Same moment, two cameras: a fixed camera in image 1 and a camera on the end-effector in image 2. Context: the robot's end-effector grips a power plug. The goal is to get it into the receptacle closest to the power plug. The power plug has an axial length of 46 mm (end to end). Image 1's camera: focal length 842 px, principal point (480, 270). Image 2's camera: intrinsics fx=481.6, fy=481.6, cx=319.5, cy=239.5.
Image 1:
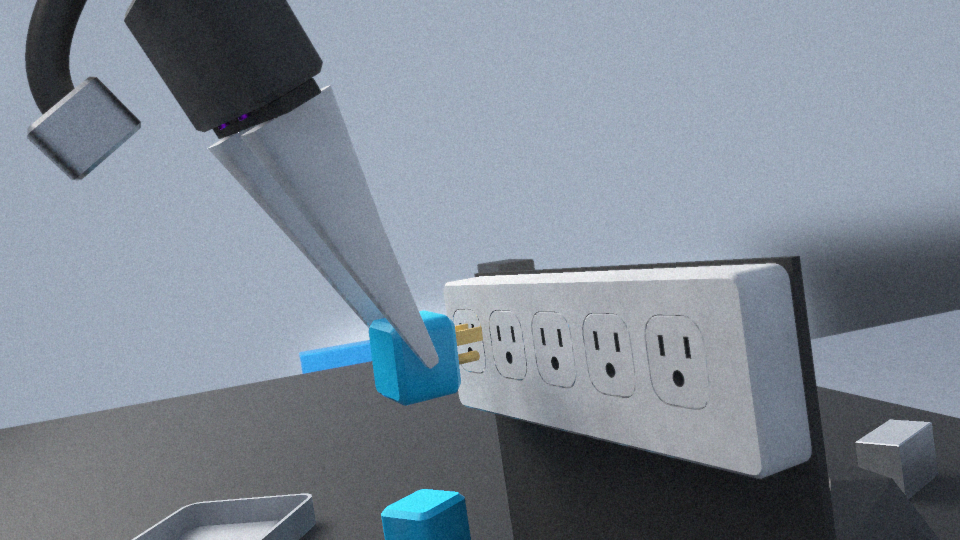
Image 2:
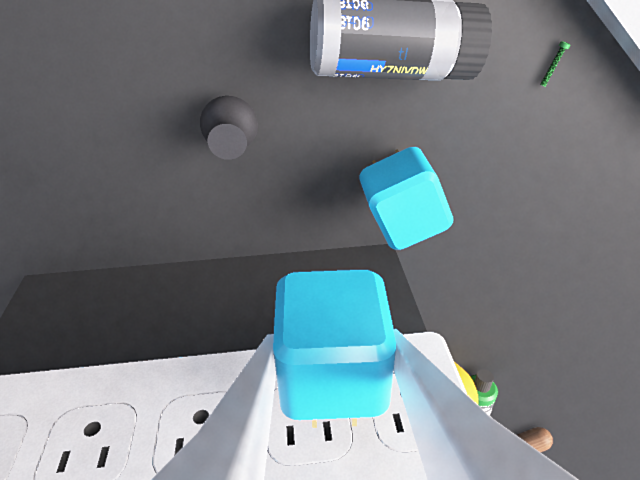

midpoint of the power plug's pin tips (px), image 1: (476, 342)
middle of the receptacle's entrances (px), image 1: (507, 344)
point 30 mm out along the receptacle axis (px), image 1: (449, 358)
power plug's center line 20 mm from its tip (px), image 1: (437, 351)
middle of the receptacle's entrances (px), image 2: (307, 419)
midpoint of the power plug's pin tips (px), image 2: (333, 405)
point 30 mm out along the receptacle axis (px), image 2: (304, 364)
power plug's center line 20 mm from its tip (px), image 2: (332, 366)
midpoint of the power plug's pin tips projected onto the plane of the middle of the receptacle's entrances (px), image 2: (333, 424)
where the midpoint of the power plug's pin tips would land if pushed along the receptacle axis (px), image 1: (496, 338)
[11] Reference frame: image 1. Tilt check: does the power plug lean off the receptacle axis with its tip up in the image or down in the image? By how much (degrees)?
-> 0°
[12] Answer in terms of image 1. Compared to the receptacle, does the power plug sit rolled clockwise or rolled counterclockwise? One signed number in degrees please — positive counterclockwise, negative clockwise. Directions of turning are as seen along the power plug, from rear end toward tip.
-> -5
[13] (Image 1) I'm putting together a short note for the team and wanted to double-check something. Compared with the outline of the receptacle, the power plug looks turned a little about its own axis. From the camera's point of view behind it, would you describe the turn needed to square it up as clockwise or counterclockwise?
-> Counterclockwise
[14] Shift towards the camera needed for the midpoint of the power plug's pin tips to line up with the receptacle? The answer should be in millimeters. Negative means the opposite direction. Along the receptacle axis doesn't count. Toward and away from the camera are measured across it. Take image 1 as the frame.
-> 8.1
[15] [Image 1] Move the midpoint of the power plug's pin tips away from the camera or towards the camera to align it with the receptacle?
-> towards
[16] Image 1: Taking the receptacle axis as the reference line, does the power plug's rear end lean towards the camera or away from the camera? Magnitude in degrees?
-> 0°
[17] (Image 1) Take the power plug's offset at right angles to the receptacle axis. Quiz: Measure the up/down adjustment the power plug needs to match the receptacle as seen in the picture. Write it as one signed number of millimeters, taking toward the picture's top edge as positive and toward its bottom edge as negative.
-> -4.1 mm
